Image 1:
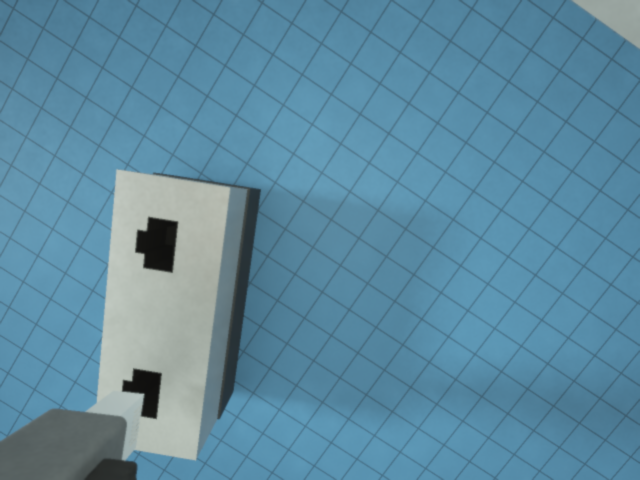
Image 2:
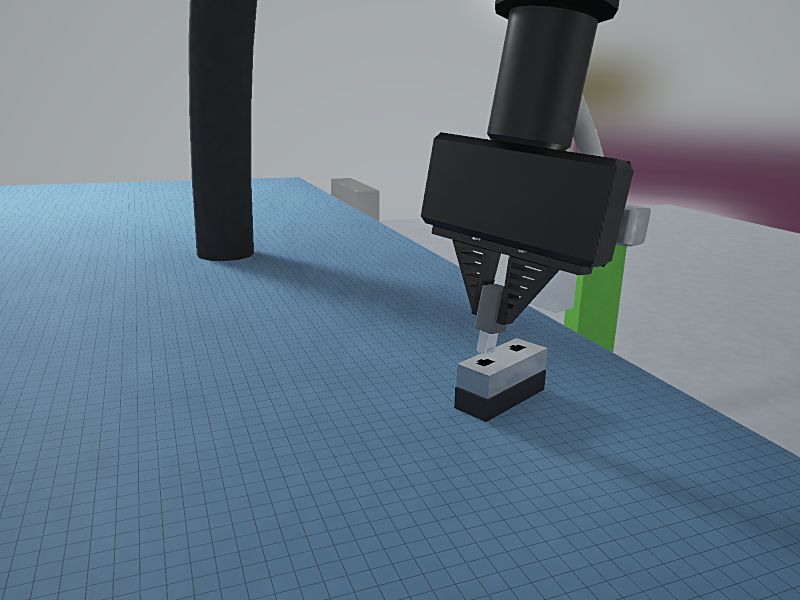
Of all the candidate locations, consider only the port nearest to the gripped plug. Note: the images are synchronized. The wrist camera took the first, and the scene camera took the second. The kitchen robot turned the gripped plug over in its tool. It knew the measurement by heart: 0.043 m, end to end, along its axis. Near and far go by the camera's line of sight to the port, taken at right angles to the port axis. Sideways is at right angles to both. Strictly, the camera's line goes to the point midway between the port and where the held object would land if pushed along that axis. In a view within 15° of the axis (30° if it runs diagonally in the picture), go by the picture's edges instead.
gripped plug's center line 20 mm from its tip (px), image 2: [491, 322]
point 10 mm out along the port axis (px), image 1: [120, 419]
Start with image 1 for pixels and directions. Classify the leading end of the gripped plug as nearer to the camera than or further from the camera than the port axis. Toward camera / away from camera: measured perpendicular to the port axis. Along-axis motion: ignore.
further
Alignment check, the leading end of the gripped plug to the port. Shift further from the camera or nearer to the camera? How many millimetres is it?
1 mm nearer
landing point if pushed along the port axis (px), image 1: [144, 397]
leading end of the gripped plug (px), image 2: [485, 351]
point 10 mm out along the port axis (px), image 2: [486, 348]
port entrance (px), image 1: [145, 393]
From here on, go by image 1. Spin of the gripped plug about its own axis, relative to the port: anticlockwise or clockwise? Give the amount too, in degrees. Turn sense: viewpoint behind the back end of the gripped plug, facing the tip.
1° anticlockwise
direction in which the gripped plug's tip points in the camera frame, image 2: [-0.16, 0.96, 0.24]
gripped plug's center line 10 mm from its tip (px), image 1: [98, 443]
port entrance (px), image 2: [485, 362]
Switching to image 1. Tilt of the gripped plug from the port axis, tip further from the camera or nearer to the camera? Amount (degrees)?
9° further
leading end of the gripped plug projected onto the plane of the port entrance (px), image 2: [484, 363]
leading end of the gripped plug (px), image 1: [125, 418]
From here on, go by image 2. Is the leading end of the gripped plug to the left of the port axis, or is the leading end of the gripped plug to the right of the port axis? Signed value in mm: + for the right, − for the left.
-1
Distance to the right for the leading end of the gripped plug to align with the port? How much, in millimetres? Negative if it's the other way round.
1
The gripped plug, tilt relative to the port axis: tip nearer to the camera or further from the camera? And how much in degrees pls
5° nearer
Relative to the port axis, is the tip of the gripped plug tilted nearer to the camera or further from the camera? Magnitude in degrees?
5° nearer
